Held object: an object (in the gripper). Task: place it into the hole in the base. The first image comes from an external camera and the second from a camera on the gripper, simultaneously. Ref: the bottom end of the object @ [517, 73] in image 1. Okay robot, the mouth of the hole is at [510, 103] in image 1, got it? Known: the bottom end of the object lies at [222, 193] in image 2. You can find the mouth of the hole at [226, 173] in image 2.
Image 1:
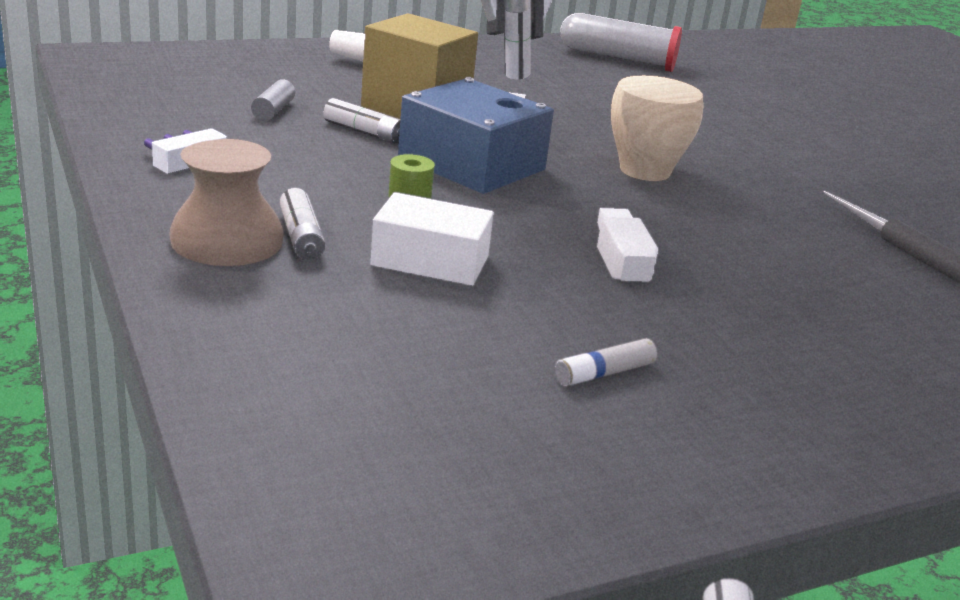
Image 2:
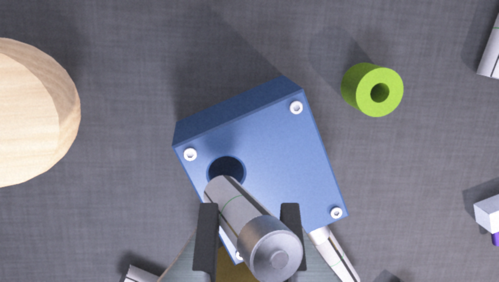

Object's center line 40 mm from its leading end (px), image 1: [516, 5]
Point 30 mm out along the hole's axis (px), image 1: [516, 50]
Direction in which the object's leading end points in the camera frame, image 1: [0.03, 0.76, 0.65]
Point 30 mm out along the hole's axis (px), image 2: [233, 209]
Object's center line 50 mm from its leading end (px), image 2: [277, 258]
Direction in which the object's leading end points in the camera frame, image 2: [-0.34, -0.19, 0.92]
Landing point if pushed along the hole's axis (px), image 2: [219, 175]
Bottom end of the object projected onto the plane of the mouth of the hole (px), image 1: [514, 102]

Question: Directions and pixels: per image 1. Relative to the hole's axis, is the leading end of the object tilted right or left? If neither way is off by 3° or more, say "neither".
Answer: Right

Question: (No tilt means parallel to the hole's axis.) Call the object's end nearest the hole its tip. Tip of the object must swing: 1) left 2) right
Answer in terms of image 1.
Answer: 1

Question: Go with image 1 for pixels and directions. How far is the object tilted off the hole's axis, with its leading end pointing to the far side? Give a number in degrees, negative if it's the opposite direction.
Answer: 12.3

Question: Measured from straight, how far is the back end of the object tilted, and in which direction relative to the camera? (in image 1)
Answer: 12.3°, toward the camera

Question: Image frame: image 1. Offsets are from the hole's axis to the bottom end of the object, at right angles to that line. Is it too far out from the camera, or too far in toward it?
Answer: Too far out from the camera, 2.0 mm.

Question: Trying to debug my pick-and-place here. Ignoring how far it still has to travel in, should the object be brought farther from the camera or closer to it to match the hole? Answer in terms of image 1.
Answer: Closer

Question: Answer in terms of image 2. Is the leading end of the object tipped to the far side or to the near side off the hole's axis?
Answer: Far side

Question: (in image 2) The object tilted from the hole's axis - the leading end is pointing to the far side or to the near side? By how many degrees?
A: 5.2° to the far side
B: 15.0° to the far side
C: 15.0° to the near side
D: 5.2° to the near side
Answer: A
